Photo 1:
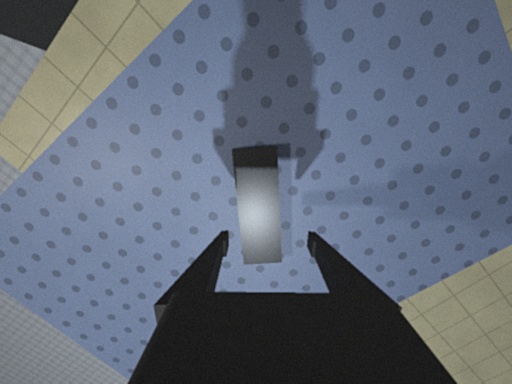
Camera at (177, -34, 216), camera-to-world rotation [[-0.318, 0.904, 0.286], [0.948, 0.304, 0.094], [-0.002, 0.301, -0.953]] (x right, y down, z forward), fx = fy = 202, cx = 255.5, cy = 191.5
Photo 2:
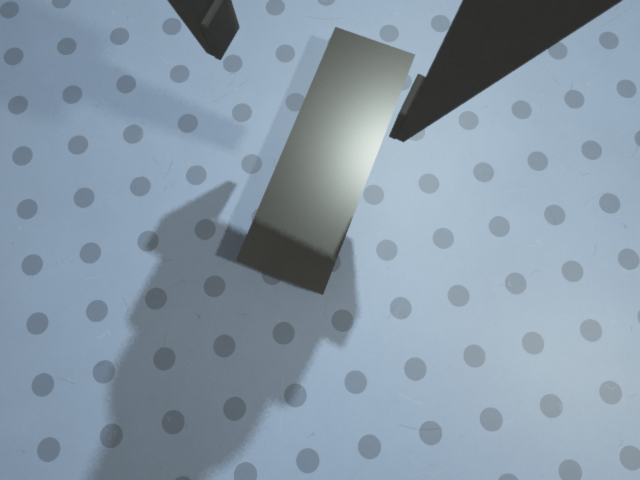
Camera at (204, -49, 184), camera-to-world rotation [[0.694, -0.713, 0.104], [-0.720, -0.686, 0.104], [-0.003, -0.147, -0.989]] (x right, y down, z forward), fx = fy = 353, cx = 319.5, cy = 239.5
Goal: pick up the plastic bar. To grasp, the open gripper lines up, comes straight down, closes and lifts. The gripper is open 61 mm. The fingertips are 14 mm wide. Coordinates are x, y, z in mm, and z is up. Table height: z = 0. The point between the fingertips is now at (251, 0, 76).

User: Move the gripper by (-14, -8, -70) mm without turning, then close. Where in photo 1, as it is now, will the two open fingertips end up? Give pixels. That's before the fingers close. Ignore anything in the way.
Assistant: (233, 191) and (289, 192)

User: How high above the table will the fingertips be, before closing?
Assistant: 7 mm

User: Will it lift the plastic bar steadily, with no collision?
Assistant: Yes
